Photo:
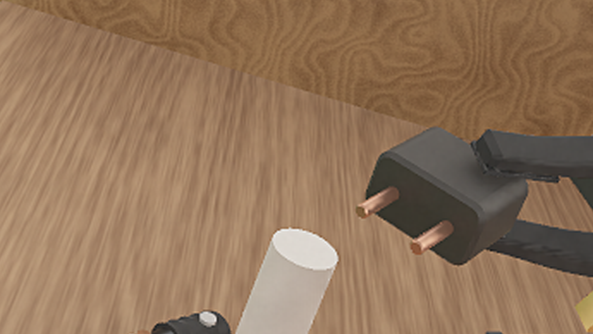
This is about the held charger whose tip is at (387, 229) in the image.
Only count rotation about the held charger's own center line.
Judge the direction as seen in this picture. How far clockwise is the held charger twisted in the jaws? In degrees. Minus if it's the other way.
-16
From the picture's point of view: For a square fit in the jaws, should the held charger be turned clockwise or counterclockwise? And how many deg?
Clockwise, 16°
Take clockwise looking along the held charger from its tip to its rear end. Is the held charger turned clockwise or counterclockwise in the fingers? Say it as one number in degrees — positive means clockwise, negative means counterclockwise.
-16
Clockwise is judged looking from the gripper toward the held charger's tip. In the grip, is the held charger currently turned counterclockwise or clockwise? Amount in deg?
Clockwise, 16°
